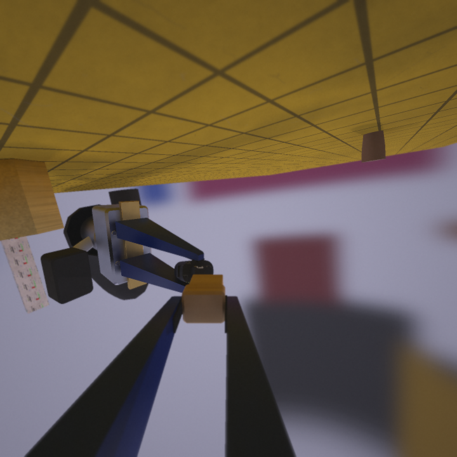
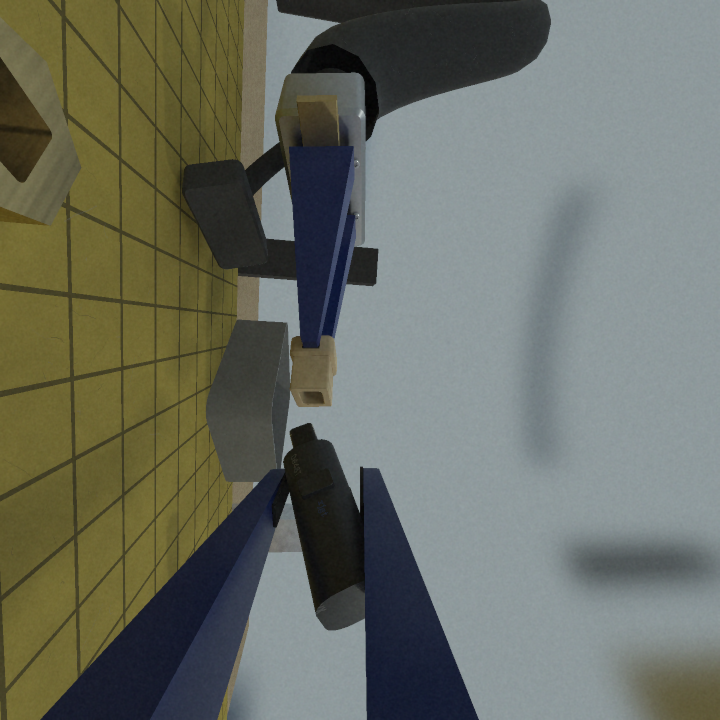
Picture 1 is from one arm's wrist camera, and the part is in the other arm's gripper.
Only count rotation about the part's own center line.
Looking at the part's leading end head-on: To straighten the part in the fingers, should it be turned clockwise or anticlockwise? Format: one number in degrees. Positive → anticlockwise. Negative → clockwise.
+8
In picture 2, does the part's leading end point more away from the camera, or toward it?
away
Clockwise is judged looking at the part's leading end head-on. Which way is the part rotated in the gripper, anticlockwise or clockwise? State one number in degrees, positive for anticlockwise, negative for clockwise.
-8
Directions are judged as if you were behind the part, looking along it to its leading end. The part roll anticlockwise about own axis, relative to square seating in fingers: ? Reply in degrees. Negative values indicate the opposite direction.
+8
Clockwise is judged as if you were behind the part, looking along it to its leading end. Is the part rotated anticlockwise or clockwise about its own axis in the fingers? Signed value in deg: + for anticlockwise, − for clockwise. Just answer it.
+8
